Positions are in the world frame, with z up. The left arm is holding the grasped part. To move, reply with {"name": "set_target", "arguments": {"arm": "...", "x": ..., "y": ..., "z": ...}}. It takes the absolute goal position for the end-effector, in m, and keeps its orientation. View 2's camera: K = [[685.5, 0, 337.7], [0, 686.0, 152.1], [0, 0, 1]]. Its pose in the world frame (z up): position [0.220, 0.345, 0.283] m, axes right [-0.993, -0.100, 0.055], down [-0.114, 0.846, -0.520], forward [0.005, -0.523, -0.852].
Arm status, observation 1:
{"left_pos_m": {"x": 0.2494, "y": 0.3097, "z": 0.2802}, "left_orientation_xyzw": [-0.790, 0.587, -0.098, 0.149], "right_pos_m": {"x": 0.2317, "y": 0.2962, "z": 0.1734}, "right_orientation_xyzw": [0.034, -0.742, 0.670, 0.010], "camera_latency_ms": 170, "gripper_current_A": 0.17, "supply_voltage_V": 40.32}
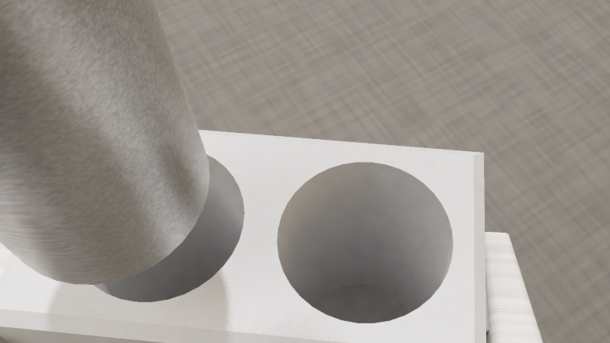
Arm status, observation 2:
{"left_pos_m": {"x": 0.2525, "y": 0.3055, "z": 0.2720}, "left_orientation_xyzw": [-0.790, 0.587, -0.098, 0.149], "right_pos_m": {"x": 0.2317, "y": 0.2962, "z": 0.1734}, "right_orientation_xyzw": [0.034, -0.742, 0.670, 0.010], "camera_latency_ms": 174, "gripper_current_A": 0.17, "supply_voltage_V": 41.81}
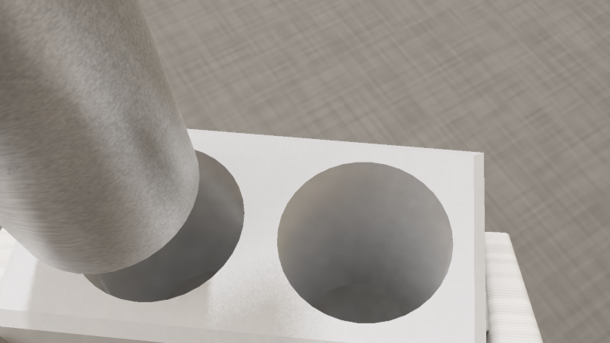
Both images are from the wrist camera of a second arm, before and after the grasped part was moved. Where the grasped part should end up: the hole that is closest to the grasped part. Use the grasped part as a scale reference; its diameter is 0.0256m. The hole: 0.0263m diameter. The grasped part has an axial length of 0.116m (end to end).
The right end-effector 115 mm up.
{"name": "set_target", "arguments": {"arm": "right", "x": 0.2317, "y": 0.2962, "z": 0.2884}}

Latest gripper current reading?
0.17 A

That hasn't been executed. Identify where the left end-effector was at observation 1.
{"x": 0.2494, "y": 0.3097, "z": 0.2802}

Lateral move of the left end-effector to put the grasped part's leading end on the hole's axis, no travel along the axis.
{"name": "set_target", "arguments": {"arm": "left", "x": 0.2484, "y": 0.3042, "z": 0.2723}}
